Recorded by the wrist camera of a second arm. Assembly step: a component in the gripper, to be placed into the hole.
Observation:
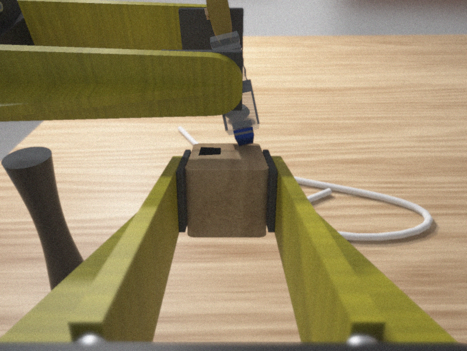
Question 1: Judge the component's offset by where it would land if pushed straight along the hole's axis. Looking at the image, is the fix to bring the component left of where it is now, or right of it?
The fix is to bring it left.

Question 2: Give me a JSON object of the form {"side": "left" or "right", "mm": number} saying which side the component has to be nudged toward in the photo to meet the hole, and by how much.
{"side": "left", "mm": 15}

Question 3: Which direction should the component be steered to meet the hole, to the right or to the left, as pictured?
It should be steered to the left.

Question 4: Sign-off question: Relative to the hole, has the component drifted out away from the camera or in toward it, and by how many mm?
Out away from the camera, 3 mm

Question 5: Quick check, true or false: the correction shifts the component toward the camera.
True

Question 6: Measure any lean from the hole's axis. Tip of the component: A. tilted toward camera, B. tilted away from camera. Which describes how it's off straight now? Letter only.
A

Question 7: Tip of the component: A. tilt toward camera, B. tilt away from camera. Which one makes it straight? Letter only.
B

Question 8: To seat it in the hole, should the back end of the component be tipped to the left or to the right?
right

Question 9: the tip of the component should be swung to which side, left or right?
left
